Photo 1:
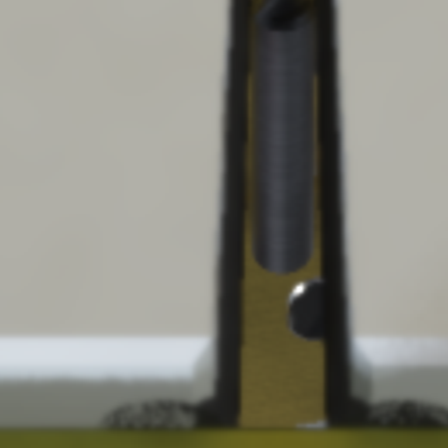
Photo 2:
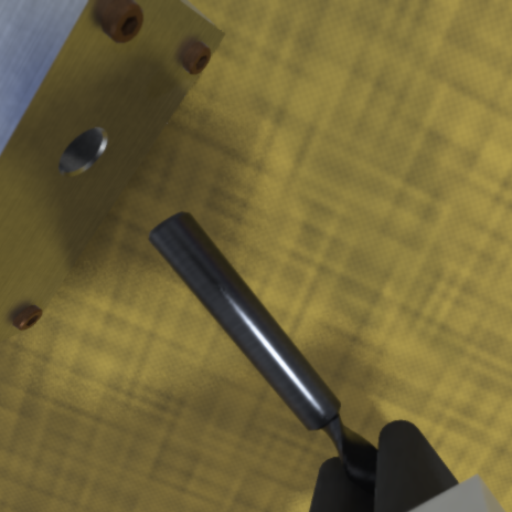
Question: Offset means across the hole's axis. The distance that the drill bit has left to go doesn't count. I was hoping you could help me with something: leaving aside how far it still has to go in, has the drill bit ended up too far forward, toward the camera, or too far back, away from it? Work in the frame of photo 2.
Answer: forward

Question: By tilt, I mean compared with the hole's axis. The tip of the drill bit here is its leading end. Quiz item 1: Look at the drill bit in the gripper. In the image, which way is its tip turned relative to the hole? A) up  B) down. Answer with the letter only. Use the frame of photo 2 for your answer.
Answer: A

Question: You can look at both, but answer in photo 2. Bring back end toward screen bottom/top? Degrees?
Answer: Toward screen top, 14.1°

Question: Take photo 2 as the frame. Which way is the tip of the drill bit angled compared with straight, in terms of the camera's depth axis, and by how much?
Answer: Toward the camera, 6.8°

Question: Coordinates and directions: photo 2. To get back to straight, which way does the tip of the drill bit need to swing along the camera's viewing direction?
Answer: Away from the camera

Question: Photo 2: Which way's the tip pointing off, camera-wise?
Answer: Toward the camera.
